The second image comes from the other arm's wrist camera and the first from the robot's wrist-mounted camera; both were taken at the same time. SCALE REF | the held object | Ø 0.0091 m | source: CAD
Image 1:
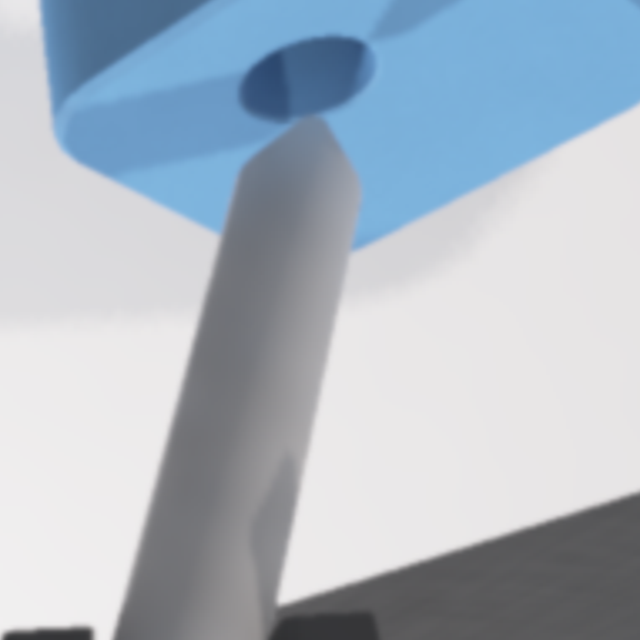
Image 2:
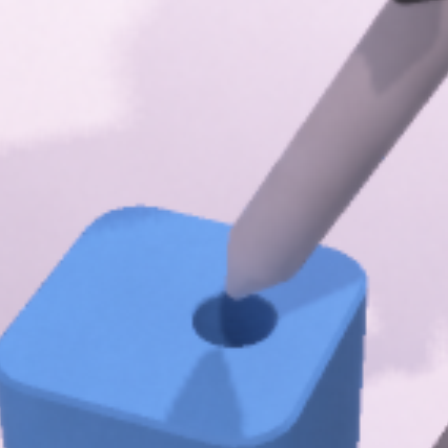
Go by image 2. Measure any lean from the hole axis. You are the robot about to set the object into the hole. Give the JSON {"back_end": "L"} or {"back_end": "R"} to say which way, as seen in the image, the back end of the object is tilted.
{"back_end": "R"}
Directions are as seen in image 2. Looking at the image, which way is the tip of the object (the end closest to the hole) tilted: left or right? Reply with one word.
left
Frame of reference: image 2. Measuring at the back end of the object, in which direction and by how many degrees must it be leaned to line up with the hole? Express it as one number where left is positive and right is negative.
+25°
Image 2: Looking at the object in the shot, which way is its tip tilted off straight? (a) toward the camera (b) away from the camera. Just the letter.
b
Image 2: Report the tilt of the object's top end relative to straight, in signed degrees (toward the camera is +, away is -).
+12°
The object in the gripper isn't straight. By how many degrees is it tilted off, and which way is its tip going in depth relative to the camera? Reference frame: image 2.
12°, tip away from the camera
